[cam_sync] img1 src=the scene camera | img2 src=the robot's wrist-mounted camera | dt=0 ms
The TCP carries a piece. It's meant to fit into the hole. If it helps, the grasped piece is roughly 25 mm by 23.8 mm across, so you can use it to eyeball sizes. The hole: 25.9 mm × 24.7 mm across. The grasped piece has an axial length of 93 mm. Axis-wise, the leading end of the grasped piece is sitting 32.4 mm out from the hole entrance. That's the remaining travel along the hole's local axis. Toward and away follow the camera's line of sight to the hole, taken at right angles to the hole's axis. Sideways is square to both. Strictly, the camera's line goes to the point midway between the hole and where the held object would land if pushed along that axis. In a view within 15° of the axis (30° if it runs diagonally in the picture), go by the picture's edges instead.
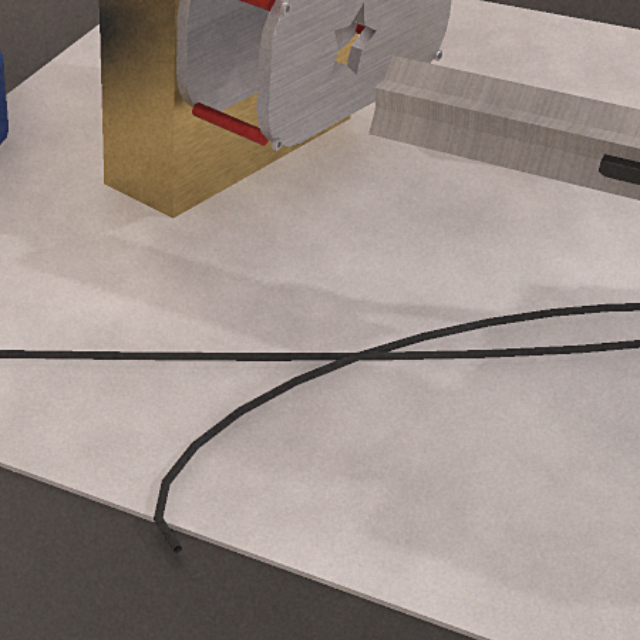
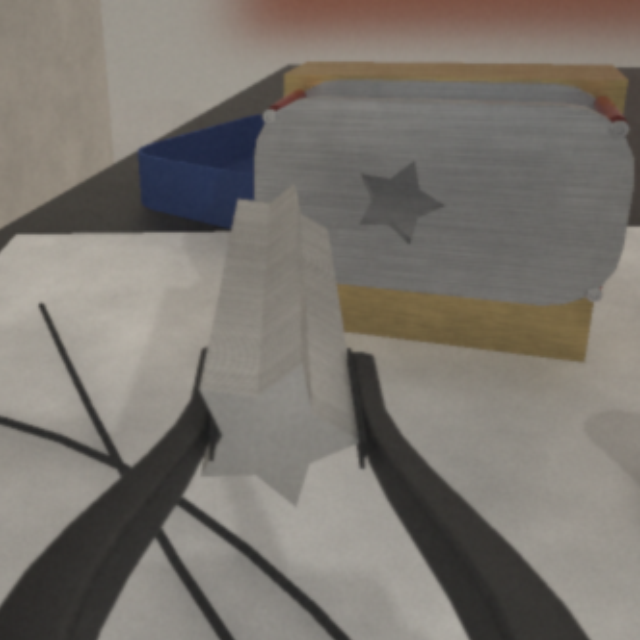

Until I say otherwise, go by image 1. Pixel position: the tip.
(384,98)

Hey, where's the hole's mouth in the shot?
(352,43)

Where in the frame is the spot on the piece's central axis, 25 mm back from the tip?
(461,116)

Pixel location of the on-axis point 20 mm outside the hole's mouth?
(401,61)

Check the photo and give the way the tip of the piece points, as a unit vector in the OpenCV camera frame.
[-0.87, -0.29, 0.39]

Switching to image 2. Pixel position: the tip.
(277,227)

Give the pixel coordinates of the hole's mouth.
(397,202)

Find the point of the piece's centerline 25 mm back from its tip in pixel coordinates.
(276,263)

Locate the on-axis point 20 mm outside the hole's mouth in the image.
(388,224)

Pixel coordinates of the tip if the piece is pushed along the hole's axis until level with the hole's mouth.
(306,193)

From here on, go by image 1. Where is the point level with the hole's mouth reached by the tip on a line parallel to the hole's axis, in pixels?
(301,66)

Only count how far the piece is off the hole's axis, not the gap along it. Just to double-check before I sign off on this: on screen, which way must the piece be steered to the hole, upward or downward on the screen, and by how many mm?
Upward, 13 mm

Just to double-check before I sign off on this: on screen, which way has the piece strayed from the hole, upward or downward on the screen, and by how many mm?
Downward, 13 mm

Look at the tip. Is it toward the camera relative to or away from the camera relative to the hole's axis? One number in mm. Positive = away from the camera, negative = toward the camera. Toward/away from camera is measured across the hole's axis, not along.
-24

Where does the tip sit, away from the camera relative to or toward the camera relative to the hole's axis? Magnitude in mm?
Toward, 24 mm

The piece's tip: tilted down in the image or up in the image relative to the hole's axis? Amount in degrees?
Down, 7 degrees

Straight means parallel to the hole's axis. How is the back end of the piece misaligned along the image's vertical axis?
Tilted up

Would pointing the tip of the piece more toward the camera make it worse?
Yes
